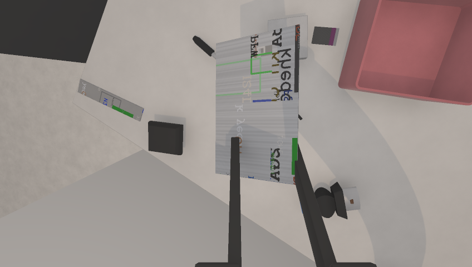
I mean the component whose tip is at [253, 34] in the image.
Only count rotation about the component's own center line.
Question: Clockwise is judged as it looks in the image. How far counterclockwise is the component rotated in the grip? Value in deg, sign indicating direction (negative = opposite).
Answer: +30.1
